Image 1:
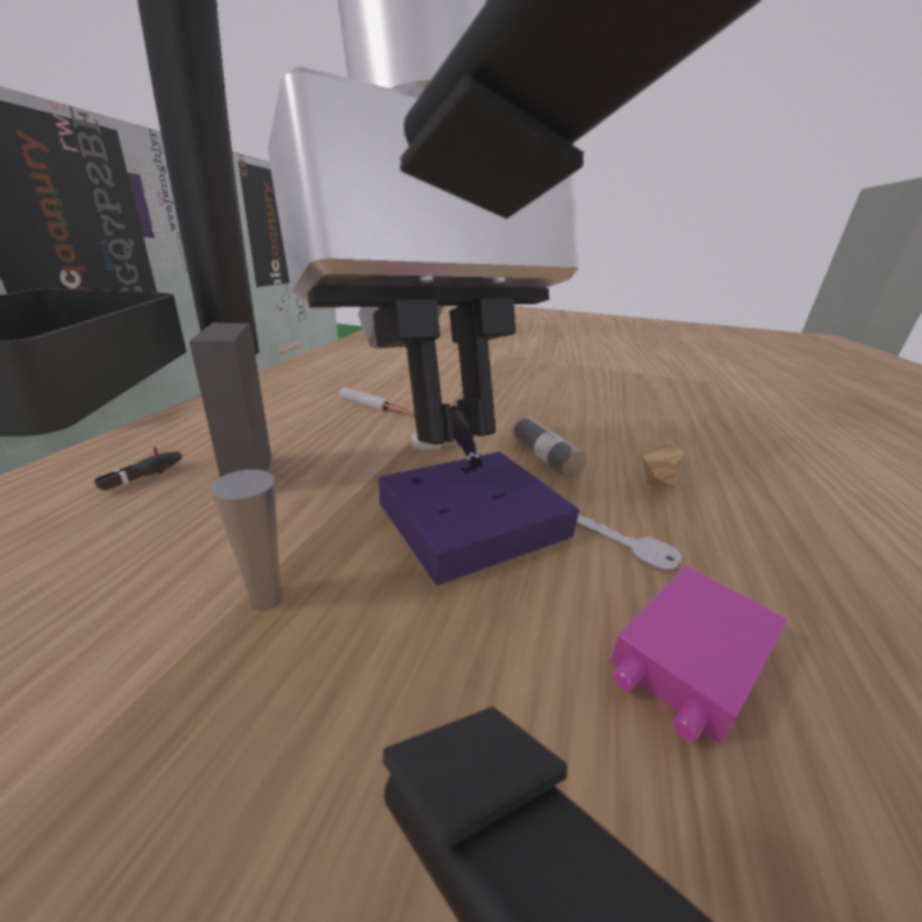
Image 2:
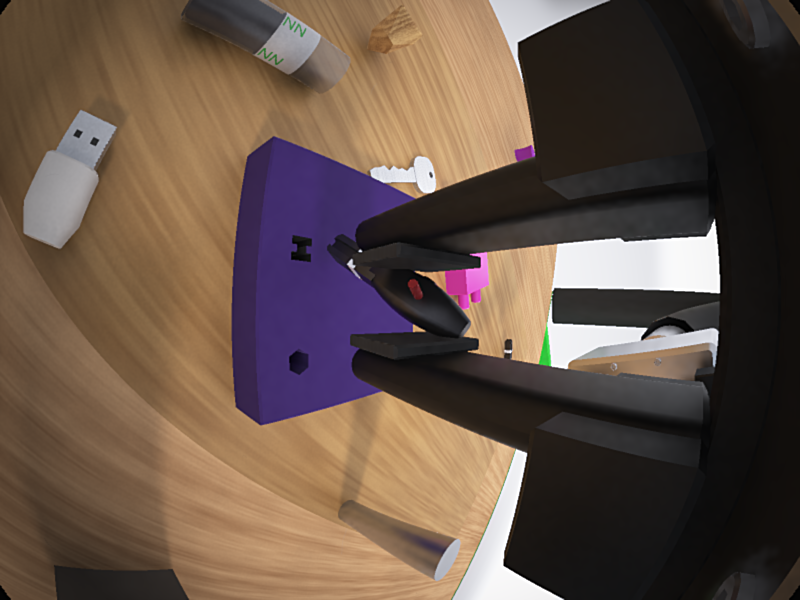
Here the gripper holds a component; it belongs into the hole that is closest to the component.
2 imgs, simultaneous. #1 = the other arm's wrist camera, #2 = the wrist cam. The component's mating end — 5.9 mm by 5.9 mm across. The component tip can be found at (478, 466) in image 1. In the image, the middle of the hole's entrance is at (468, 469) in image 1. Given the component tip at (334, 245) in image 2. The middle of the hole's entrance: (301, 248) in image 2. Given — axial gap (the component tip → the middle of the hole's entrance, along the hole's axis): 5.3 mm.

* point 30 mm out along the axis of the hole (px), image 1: (472, 416)
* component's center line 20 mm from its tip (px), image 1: (466, 440)
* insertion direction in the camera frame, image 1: [-0.06, 0.89, 0.46]
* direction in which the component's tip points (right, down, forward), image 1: [0.32, 0.63, 0.71]
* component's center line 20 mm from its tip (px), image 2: (389, 281)
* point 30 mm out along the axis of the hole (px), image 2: (391, 234)
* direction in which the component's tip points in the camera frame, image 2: [-0.74, -0.51, 0.43]
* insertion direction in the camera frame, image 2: [-0.80, -0.02, 0.60]
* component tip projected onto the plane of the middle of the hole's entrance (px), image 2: (322, 247)
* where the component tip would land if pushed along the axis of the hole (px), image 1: (477, 475)
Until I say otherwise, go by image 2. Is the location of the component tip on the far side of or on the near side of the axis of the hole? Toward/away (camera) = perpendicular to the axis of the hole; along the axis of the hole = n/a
far side
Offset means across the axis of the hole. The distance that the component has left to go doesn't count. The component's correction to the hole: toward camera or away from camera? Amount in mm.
Toward camera, 7.1 mm.
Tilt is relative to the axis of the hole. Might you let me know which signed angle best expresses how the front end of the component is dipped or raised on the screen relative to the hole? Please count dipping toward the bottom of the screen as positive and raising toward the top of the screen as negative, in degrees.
-30°
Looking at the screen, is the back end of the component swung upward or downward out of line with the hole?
downward
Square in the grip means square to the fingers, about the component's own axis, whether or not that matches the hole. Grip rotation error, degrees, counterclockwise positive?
-26°
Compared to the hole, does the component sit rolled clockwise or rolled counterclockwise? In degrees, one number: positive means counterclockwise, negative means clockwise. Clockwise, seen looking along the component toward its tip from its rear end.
-28
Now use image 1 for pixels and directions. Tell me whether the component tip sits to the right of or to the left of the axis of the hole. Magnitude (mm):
right, 5.0 mm
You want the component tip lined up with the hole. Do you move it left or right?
left
